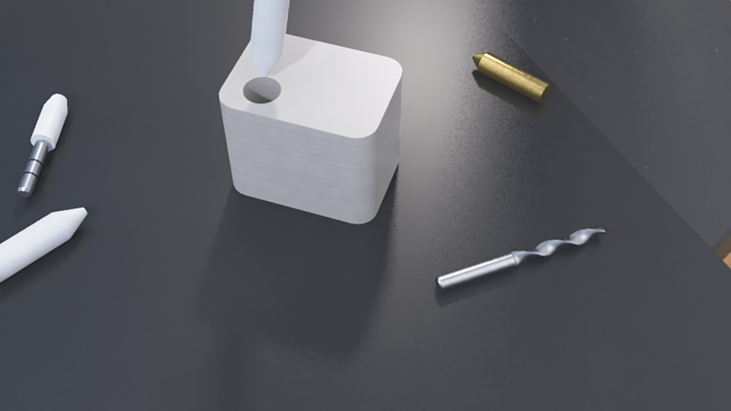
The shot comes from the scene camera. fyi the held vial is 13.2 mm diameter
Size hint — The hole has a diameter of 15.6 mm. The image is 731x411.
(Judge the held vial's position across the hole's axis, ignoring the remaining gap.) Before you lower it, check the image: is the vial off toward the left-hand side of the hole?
No

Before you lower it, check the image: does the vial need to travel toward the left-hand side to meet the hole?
Yes

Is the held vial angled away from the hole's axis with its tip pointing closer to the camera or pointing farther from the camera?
closer

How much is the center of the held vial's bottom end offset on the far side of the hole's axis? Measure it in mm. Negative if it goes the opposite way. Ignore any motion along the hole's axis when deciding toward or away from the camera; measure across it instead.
4

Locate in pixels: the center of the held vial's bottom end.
(264, 74)

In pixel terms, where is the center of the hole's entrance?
(262, 90)

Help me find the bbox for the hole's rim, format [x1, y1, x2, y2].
[242, 76, 281, 103]

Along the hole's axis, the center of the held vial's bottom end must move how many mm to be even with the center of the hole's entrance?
4 mm

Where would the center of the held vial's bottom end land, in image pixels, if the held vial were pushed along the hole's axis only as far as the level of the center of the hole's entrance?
(265, 82)

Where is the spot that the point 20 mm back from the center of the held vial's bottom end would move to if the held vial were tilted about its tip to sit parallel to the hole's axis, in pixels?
(259, 36)
